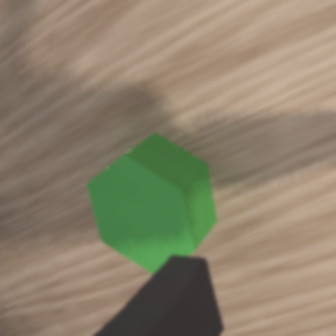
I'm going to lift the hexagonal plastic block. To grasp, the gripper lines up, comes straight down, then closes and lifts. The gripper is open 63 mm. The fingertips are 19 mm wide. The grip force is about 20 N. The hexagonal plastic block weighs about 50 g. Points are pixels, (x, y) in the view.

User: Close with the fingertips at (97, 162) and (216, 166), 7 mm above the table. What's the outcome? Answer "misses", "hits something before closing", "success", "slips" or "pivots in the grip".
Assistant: success
